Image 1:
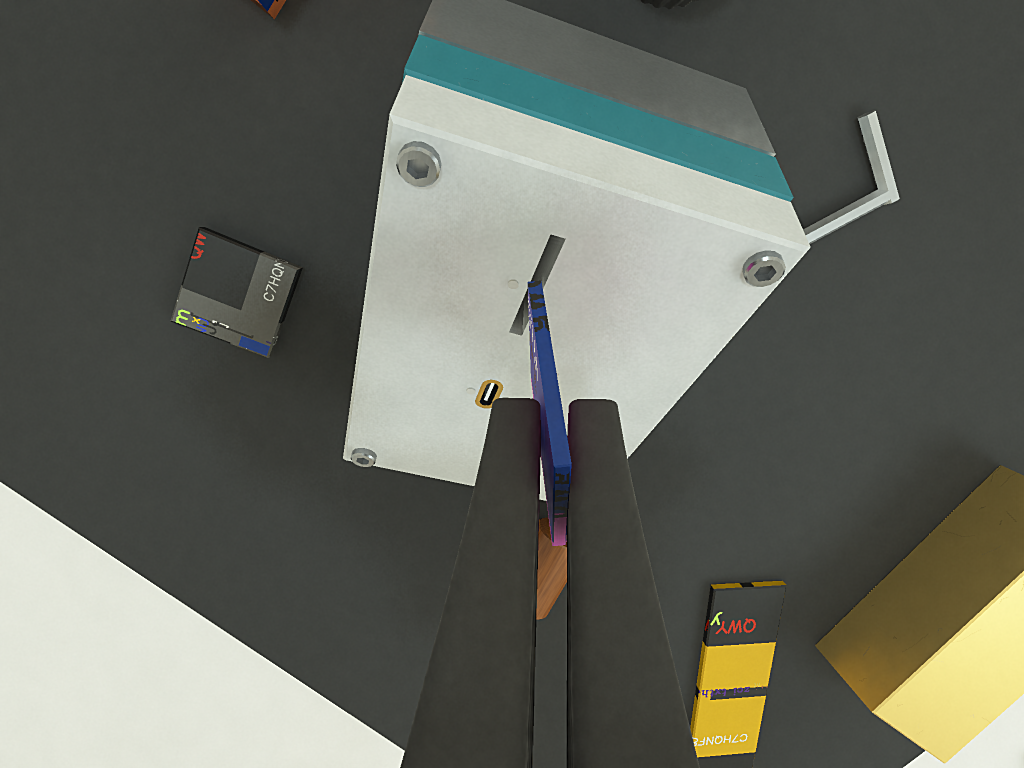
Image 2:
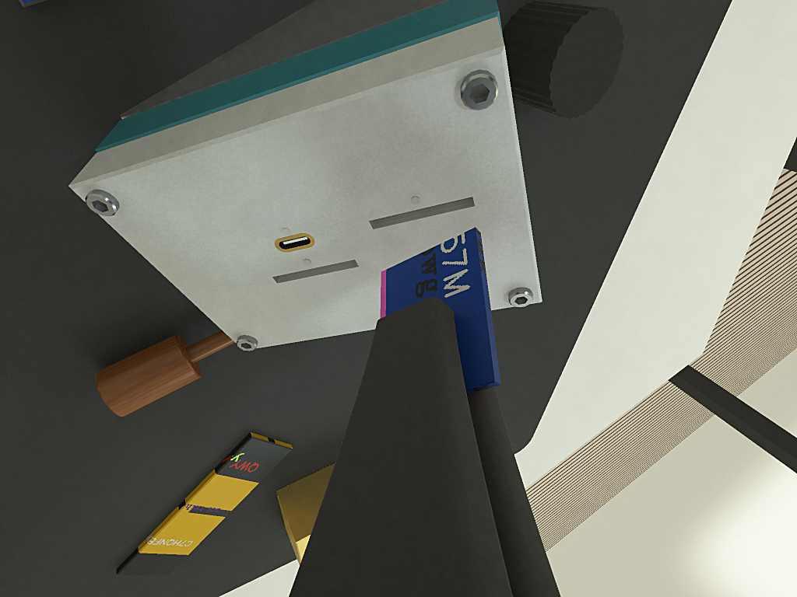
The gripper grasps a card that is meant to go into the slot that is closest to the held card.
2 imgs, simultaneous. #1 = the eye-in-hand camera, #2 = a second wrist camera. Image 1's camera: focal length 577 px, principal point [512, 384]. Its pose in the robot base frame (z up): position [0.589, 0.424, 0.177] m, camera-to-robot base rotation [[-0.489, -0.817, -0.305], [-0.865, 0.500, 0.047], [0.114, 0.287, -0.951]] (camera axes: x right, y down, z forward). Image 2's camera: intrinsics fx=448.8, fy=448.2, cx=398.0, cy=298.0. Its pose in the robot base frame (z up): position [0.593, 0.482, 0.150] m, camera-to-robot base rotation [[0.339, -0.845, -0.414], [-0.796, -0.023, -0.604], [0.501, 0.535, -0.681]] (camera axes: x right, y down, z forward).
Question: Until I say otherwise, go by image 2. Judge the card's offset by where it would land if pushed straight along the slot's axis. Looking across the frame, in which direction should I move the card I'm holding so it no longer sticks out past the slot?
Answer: To the left.
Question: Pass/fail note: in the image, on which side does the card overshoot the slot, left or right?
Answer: Right
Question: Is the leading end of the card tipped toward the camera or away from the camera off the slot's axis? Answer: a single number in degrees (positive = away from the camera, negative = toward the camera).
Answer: -7.8
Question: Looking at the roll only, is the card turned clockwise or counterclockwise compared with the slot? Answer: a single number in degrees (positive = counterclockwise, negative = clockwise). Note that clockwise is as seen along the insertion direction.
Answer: 19.5
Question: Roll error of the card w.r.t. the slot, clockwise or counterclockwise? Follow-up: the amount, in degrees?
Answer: 19.5 deg counterclockwise
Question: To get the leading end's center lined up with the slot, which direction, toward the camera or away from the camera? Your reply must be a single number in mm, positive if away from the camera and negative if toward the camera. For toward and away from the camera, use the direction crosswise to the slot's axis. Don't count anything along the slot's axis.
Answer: 0.5
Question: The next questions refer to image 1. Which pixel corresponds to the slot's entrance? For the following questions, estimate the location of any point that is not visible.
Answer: [535, 289]
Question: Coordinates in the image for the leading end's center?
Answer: [535, 334]
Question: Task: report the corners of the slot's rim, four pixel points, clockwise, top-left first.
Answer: [550, 234], [565, 238], [521, 335], [508, 332]
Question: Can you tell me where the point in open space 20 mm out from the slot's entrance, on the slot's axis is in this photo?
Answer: [530, 371]
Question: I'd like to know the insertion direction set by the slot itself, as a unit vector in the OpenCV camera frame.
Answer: [0.06, -0.77, 0.64]
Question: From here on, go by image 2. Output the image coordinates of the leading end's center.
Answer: [427, 252]
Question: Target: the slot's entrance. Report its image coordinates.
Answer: [420, 213]
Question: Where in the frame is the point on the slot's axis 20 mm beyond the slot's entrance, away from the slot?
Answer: [419, 277]
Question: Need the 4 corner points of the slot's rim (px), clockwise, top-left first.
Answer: [368, 220], [472, 196], [475, 206], [373, 229]
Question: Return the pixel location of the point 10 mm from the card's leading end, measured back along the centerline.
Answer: [429, 292]
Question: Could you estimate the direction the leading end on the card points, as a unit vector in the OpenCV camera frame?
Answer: [-0.01, -0.85, 0.53]
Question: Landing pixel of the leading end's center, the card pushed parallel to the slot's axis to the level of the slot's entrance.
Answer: [428, 211]
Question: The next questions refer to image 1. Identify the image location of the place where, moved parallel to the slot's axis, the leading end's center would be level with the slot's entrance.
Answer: [538, 282]
